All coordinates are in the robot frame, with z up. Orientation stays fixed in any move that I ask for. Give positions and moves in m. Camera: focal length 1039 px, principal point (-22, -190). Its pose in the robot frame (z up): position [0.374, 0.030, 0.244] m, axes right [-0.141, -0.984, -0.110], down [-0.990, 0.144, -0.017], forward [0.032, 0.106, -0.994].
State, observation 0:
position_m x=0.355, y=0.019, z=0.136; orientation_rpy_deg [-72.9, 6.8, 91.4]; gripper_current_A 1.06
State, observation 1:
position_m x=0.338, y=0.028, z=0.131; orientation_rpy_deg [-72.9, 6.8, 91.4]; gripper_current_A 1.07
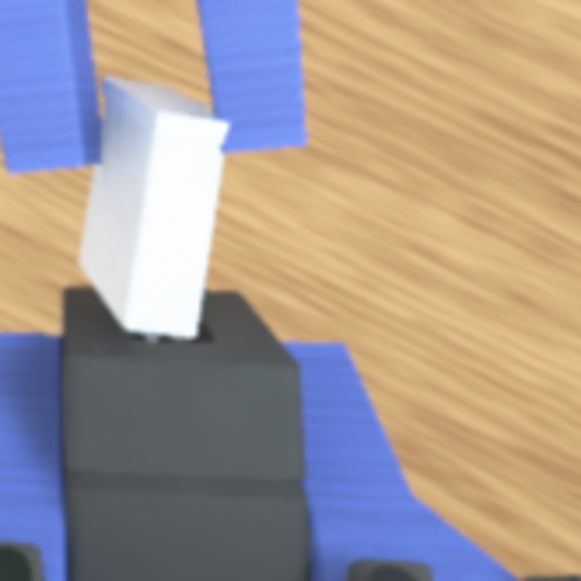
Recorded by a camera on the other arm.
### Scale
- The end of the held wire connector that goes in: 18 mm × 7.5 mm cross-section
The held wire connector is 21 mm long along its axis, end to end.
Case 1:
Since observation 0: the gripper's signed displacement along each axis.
x=-0.017, y=0.009, z=-0.005

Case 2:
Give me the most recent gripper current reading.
1.07 A
